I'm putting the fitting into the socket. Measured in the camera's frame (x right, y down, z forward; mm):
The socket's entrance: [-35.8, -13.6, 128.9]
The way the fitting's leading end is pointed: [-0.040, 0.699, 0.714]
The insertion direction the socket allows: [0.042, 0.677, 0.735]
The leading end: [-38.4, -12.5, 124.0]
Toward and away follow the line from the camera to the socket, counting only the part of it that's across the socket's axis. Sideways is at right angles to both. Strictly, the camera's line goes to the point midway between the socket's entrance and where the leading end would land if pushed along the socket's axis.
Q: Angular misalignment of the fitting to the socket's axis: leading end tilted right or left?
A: Left

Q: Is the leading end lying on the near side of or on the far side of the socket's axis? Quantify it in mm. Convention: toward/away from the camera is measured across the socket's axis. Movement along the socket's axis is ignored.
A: Near side, 3 mm

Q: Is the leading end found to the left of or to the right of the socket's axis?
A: Left
